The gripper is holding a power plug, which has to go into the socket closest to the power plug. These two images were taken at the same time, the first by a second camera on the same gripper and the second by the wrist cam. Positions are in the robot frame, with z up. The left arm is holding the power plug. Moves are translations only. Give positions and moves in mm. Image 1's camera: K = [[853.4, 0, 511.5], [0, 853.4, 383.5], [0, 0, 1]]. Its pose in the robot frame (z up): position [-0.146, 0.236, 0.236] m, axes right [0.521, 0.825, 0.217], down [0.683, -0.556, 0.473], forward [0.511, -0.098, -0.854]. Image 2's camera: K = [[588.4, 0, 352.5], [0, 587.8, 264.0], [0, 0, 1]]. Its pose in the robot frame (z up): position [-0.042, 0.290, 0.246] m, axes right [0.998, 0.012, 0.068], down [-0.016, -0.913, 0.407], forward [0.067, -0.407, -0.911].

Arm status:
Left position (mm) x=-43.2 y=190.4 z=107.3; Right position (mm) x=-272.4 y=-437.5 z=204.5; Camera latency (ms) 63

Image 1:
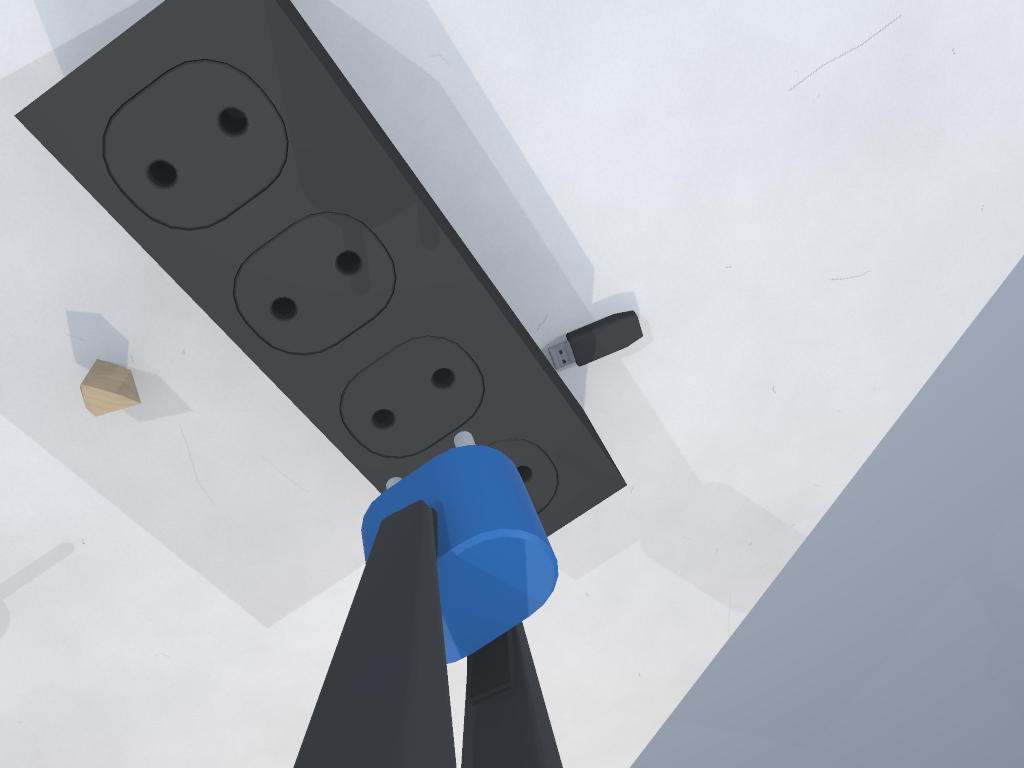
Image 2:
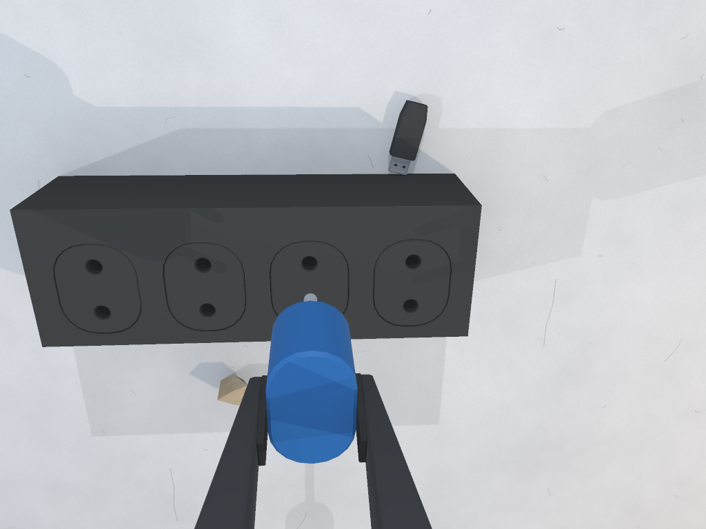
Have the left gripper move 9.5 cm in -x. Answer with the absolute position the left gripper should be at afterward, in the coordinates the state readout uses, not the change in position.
x=-138.2 y=190.4 z=107.3
